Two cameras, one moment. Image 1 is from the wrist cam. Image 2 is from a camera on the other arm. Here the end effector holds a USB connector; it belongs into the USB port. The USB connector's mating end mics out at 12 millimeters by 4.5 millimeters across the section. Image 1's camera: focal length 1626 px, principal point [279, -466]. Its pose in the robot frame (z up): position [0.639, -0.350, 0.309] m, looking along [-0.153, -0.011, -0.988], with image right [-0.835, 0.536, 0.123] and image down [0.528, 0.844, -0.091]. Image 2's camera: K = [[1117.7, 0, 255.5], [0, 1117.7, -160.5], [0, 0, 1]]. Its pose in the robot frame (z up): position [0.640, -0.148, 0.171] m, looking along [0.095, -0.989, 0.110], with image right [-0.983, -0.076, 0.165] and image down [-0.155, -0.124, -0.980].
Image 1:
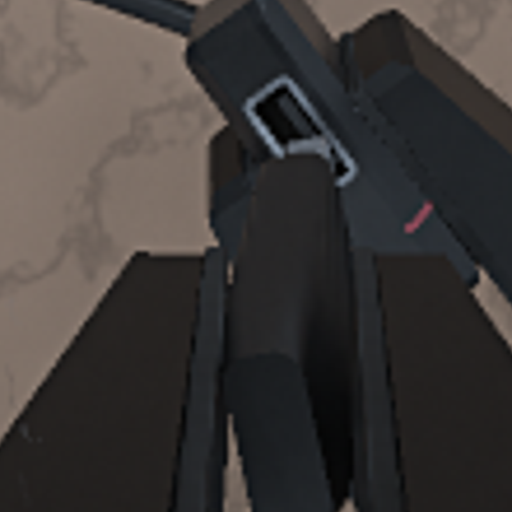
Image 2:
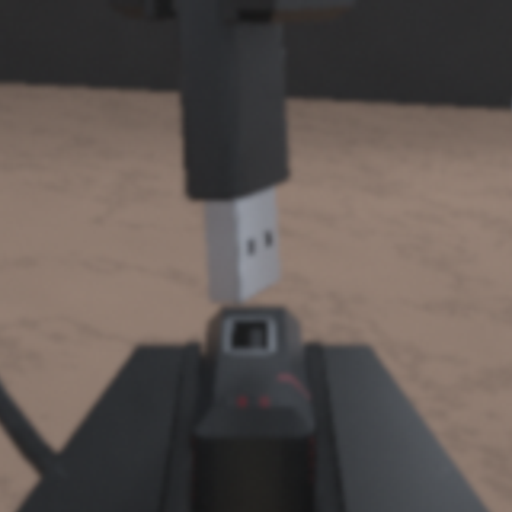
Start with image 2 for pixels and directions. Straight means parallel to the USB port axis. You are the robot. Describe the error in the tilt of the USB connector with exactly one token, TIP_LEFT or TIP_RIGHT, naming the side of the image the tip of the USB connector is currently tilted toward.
TIP_RIGHT
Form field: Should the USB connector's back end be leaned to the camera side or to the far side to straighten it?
The back end should be leaned 2° to the camera side.
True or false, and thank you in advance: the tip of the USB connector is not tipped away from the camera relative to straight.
True
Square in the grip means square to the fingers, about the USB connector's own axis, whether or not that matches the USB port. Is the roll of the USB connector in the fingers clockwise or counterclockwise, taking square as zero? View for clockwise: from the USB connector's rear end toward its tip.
counterclockwise
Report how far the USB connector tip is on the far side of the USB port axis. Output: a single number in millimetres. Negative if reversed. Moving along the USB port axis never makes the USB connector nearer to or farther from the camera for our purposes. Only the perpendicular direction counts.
-4.0
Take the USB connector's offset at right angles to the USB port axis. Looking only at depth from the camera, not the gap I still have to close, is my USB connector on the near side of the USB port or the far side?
It's on the near side.
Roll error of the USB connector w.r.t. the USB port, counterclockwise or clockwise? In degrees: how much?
clockwise, 24°
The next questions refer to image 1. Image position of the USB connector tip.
[319, 193]
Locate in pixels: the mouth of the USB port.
[300, 138]
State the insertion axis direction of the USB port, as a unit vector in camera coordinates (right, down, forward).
[0.02, 0.00, 1.00]
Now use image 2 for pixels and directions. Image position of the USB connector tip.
[245, 291]
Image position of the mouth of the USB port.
[249, 335]
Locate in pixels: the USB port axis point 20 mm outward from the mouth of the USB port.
[249, 171]
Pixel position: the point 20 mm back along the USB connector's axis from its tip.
[236, 124]
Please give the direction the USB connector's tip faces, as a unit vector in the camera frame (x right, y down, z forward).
[0.06, 0.98, -0.16]
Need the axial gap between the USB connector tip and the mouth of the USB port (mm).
6.4 mm
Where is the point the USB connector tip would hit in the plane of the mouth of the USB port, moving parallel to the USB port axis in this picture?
[245, 345]
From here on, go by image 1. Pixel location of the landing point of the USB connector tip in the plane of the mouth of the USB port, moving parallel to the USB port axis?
[318, 170]
